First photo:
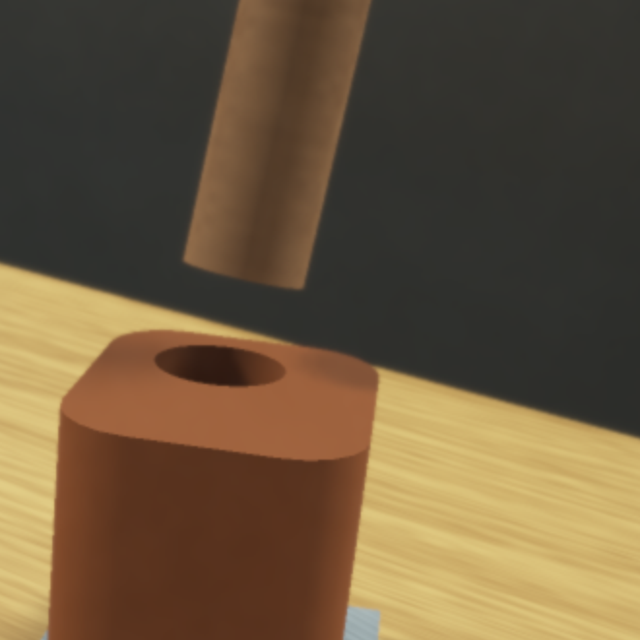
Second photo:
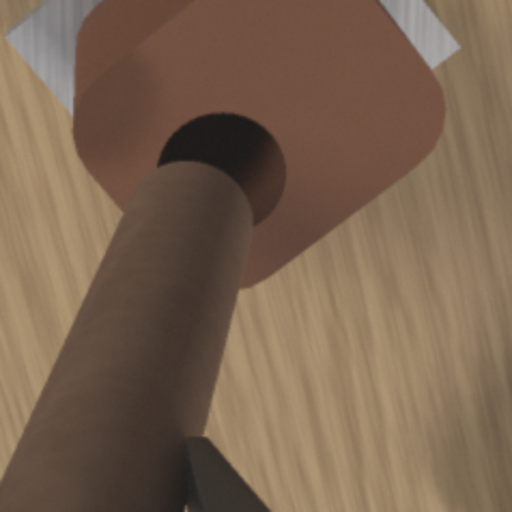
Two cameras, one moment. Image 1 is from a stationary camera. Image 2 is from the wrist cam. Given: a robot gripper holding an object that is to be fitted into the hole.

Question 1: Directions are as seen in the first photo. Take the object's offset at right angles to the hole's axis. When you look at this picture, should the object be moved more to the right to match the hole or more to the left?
left

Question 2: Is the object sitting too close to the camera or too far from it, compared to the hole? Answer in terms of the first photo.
Too far

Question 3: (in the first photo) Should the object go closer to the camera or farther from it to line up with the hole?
Closer

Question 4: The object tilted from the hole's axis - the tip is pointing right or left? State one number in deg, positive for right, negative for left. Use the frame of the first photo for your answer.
-7.1

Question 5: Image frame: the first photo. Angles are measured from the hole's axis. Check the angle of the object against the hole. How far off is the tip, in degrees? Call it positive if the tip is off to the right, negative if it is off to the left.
-7.1°

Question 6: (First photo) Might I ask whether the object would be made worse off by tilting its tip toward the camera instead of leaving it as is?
Yes
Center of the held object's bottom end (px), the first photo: (243, 273)
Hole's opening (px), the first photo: (220, 365)
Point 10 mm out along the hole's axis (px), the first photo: (226, 303)
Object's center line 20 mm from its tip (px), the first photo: (272, 146)
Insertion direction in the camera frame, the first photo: [-0.10, 0.93, 0.34]
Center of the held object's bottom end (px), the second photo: (189, 221)
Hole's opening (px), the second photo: (221, 174)
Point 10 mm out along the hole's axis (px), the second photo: (226, 196)
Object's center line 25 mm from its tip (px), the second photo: (166, 287)
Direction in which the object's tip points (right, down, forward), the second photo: [0.21, -0.22, 0.95]
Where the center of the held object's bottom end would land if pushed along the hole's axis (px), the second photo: (184, 191)
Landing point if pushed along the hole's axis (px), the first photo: (235, 355)
